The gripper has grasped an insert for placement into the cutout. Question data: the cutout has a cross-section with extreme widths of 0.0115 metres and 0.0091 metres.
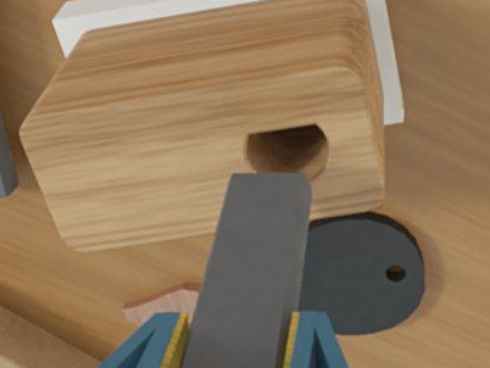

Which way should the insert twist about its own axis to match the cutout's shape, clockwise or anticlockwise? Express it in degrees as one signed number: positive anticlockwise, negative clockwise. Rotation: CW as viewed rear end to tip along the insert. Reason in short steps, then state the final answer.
Across its tip, its midline runs from [232, 191] to [307, 191]
Matched to the cutout, that would run from [233, 196] to [306, 186]
So it's rolled about 10° clockwise
=> +10

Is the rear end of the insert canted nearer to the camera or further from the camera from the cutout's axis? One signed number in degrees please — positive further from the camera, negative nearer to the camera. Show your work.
If it were straight, the insert would be seen about 31° from end-on
It's seen about 33° from end-on
Its rear end leans 33 - 31 = 2° further from the camera, so its tip points nearer to the camera
=> +2

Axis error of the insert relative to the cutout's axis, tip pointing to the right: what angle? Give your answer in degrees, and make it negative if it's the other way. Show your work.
Tip at [270, 191]
30 mm back along its center line: [241, 338]
If it were straight, that would be at [244, 333]
The difference has a component of 2.5 px to the left
At about 9.36 px/mm, that's 2.5 / 9.36 = 0.3 mm
Its rear end leans asin(0.3 / 30) = 1° that way, so its tip points to the right
=> +1

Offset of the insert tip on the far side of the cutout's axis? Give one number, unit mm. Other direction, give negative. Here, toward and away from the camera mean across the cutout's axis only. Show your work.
Tip at [270, 191], cutout at [287, 151]
Gap along the axis ≈ 6.8 mm
Pushed straight in, it lands at [274, 166]
Its miss has a component of 16.7 px further from the camera
Scale that way ≈ 6.35 px/mm
Offset = 16.7 / 6.35 = 2.6 mm
=> +2.6

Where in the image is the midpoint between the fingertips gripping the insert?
[241, 334]

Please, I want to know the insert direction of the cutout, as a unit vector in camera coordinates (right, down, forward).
[0.00, -0.54, 0.84]

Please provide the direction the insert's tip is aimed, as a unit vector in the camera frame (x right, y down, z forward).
[0.02, -0.56, 0.83]
